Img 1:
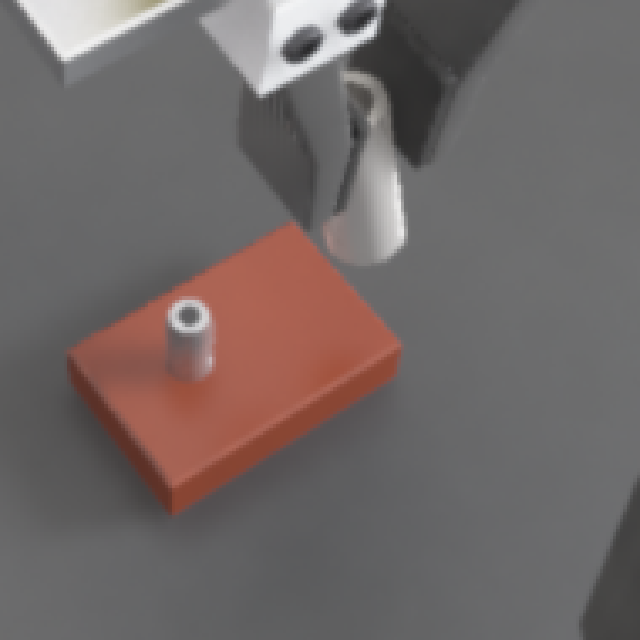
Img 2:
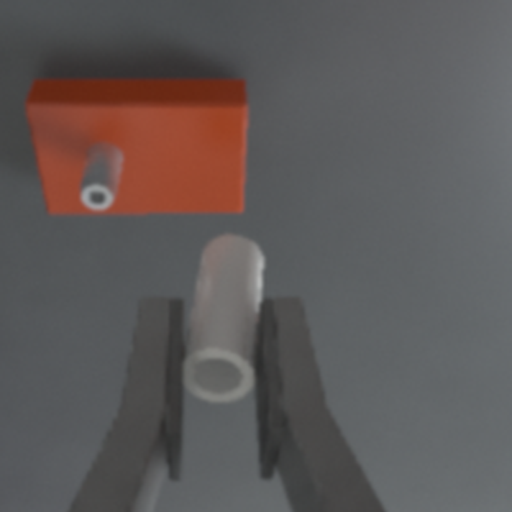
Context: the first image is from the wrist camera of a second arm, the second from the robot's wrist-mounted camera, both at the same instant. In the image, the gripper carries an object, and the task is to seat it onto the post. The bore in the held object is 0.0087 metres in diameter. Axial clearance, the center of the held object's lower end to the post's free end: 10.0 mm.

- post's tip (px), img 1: (189, 315)
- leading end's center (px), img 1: (365, 235)
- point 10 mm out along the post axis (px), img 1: (190, 282)
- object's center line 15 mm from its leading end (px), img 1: (356, 179)
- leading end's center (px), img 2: (232, 258)
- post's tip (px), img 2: (97, 197)
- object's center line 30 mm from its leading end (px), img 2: (219, 362)
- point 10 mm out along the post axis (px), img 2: (91, 229)
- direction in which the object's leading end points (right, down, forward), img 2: [0.10, -0.53, 0.84]
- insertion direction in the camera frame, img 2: [-0.02, -0.64, 0.77]
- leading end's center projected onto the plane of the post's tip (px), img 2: (230, 226)
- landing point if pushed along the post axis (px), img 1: (359, 269)
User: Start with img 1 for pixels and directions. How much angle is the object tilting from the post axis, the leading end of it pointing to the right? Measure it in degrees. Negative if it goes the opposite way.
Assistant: 10
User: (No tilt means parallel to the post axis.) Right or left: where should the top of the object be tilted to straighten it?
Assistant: right
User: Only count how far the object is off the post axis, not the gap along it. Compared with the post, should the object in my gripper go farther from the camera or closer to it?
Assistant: It should go closer to the camera.
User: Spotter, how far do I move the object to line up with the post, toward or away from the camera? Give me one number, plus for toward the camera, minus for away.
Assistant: +12 mm
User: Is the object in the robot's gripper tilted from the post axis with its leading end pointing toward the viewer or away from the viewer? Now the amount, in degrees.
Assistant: toward, 1°
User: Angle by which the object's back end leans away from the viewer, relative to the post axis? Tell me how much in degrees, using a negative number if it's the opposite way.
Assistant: 1
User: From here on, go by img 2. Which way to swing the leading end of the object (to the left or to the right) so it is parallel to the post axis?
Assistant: left
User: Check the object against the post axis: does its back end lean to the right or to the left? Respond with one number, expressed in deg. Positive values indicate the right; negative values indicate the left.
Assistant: -7
